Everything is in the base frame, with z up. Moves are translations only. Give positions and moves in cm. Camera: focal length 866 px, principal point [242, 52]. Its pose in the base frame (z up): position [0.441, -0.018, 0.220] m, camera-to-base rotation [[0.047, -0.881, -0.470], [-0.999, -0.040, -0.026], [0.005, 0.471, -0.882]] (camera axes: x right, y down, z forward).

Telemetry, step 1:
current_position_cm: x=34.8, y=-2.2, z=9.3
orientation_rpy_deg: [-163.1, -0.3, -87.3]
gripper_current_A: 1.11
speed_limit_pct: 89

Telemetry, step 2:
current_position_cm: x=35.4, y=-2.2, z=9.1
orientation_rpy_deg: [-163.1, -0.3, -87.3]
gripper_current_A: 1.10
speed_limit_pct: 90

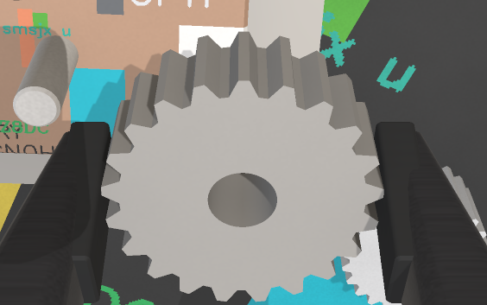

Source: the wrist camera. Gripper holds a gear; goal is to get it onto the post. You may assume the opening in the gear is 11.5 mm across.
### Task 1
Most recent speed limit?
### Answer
90%
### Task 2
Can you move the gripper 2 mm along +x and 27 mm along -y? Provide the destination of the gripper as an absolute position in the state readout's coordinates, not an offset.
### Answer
x=35.6, y=-4.9, z=9.1
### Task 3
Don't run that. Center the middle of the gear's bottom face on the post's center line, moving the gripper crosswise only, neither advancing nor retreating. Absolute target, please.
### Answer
x=34.8, y=1.9, z=9.1
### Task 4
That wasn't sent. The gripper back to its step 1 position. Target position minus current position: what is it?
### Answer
x=-0.6, y=0.0, z=0.2
